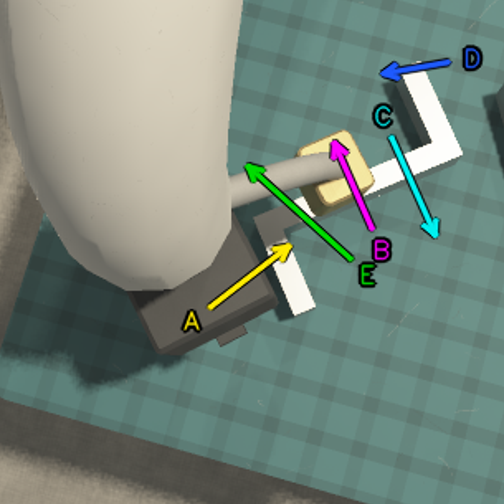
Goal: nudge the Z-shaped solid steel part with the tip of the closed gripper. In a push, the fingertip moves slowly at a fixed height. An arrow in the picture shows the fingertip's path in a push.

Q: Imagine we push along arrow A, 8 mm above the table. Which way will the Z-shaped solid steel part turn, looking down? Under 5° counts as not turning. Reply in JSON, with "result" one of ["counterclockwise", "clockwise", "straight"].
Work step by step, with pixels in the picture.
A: The push goes from [210, 307] to [288, 246].
In the picture, it goes mostly right.
The center of mass is at [357, 190].
The push's line passes through the center of mass.
Pushing right, through the center of mass, slides it with almost no turn.
Answer: {"result": "straight"}
